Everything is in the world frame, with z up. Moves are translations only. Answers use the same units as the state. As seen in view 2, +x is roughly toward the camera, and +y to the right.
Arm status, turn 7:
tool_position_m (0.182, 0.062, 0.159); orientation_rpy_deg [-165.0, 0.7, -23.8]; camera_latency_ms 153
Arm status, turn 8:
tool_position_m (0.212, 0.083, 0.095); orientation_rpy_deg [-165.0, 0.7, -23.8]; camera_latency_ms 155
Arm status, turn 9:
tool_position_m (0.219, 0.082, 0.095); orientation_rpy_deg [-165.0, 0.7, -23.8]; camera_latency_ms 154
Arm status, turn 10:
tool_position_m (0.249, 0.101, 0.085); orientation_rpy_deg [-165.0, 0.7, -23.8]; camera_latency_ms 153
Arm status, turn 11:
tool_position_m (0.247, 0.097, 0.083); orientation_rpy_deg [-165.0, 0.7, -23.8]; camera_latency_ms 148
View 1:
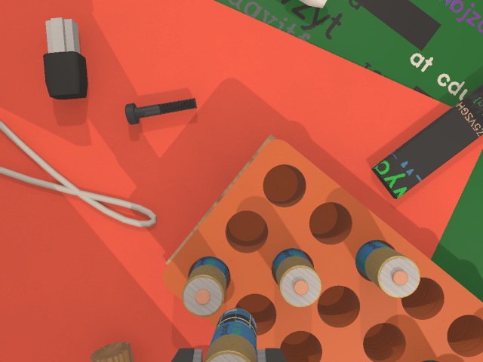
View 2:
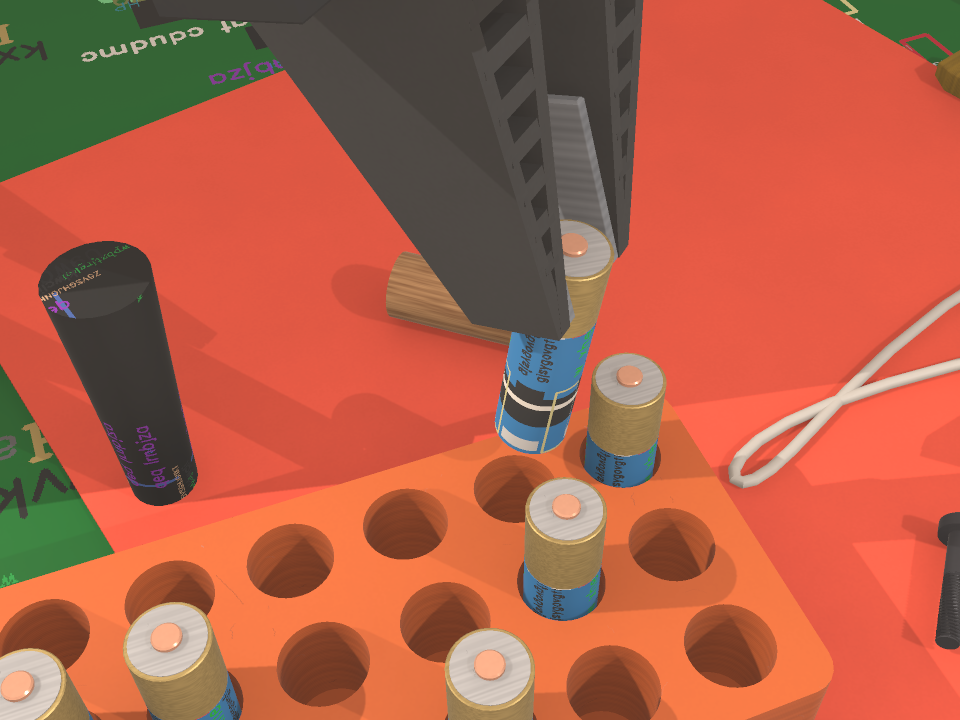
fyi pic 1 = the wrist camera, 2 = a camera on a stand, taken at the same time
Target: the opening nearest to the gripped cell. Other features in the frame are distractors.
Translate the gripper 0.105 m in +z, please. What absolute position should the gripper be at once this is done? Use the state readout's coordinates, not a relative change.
(0.247, 0.097, 0.188)

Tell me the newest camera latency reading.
148 ms

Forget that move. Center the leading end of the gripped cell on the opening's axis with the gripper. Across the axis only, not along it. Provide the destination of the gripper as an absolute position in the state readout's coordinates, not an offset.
(0.254, 0.095, 0.083)
